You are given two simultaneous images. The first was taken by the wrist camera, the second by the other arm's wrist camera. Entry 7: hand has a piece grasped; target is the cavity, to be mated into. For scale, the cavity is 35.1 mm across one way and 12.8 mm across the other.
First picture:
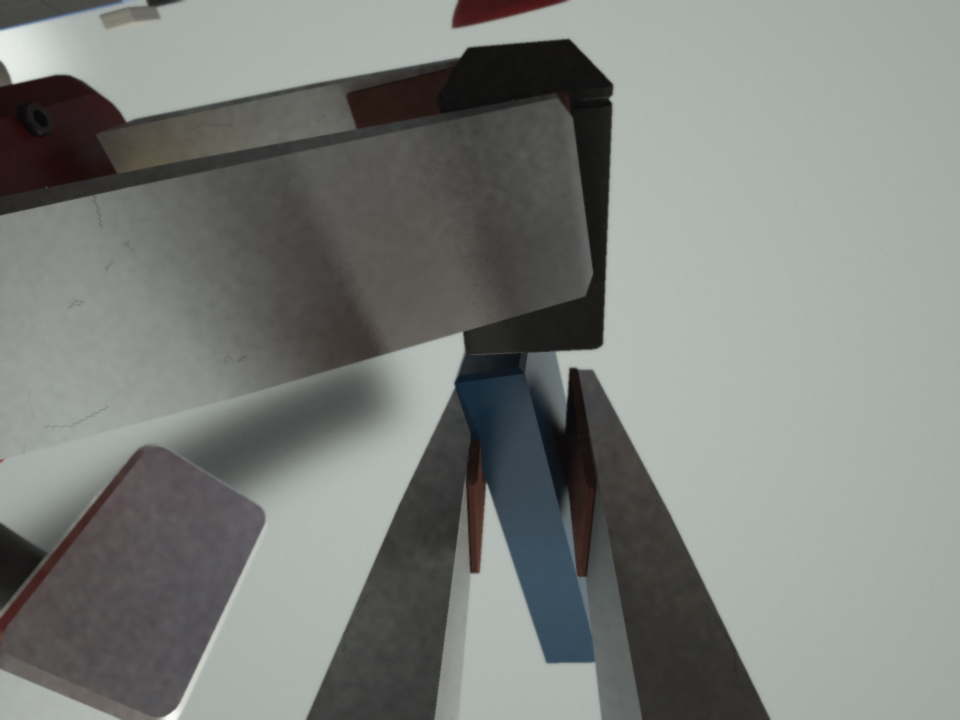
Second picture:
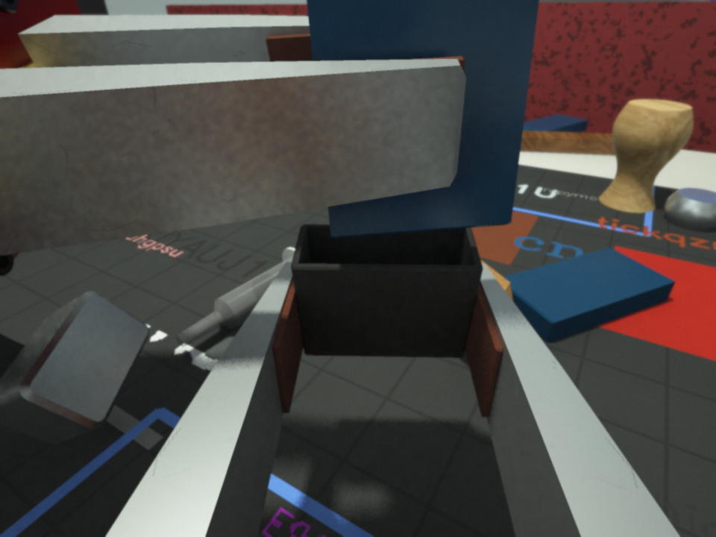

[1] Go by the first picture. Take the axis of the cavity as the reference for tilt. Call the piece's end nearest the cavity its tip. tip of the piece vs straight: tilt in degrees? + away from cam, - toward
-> +3°

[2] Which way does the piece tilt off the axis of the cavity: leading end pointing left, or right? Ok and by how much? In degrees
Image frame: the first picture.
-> left, 10°

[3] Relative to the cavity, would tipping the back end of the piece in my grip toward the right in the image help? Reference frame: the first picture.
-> No

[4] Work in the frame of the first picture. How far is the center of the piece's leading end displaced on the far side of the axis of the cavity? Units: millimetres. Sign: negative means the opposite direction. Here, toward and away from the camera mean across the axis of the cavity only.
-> 5.6

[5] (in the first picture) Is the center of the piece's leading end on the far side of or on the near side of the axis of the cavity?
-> far side

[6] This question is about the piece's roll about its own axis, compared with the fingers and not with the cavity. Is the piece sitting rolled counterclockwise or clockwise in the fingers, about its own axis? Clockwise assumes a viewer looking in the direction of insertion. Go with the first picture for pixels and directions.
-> counterclockwise

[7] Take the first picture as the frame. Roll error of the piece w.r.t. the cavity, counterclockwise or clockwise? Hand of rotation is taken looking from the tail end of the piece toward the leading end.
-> counterclockwise
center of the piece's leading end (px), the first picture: (501, 318)
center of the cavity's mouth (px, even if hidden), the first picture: (529, 280)
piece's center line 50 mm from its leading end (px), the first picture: (559, 539)
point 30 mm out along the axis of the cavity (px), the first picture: (535, 443)
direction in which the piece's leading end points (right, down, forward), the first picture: [-0.24, -0.84, -0.49]
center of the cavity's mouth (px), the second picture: (385, 244)
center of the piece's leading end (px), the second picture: (416, 222)
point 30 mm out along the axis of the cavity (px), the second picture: (390, 98)
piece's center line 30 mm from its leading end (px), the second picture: (418, 42)
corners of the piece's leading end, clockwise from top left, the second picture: (335, 219), (490, 207), (505, 224), (335, 238)
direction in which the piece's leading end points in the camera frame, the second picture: [0.06, 0.86, 0.50]
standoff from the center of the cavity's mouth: 8.8 mm
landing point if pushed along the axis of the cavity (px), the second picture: (413, 258)
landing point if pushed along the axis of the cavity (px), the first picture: (497, 266)
